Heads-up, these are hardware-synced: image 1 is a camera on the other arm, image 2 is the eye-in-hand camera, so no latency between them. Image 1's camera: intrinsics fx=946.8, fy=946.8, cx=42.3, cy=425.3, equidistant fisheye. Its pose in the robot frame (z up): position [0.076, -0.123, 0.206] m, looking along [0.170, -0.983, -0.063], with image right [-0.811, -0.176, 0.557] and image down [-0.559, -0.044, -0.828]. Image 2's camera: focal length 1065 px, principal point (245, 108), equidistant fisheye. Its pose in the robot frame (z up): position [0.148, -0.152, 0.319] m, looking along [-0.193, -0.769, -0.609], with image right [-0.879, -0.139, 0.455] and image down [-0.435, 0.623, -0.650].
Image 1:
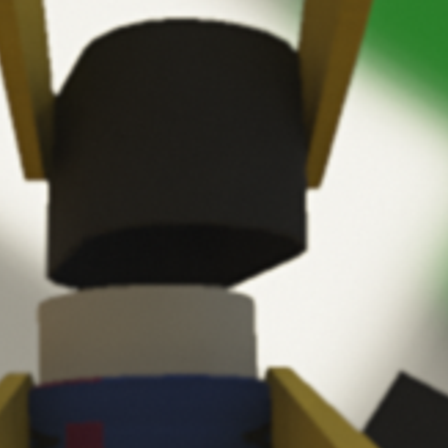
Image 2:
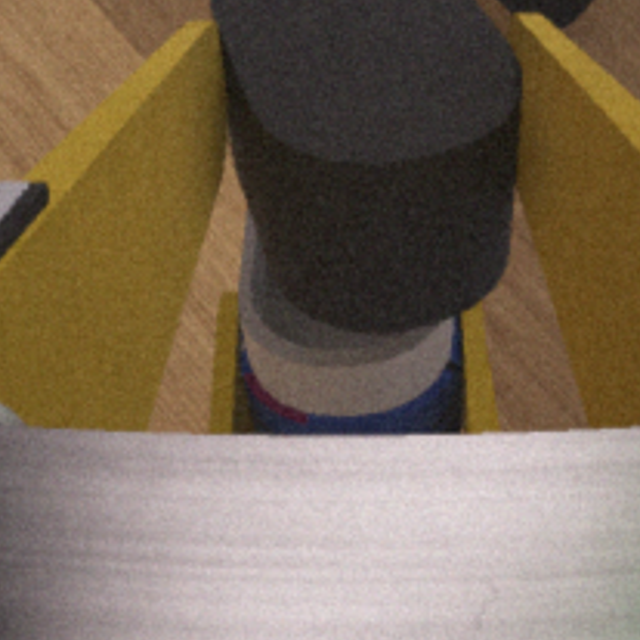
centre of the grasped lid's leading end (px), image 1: (168, 265)
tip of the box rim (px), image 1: (147, 317)
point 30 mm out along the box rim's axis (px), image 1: (139, 129)
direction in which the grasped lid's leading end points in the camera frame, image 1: [-0.02, 1.00, -0.05]
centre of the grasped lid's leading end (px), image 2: (364, 194)
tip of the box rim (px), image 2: (344, 233)
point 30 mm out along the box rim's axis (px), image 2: (325, 69)
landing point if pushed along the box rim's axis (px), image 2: (367, 232)
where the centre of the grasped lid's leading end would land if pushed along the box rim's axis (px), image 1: (170, 316)
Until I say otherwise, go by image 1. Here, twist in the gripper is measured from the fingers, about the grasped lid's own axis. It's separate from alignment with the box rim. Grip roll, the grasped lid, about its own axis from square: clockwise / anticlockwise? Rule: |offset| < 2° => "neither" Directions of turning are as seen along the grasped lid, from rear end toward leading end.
anticlockwise
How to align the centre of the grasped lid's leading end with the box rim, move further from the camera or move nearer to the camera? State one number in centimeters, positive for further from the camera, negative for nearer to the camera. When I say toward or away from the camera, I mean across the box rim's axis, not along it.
0.0
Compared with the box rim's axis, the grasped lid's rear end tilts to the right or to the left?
right
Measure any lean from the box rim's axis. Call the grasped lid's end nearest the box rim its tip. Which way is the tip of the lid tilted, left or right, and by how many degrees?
Left, 2 degrees
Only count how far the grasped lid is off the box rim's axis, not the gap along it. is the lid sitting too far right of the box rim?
yes
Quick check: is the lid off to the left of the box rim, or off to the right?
It's off to the right.
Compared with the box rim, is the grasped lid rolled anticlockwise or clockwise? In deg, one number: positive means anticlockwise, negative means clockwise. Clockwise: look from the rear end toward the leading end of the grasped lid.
18
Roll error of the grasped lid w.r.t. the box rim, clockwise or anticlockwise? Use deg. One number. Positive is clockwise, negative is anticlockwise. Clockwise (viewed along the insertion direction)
-18
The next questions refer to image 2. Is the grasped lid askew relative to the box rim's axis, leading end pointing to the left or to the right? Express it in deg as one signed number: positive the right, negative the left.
-2
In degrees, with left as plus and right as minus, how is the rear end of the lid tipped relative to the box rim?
-2°
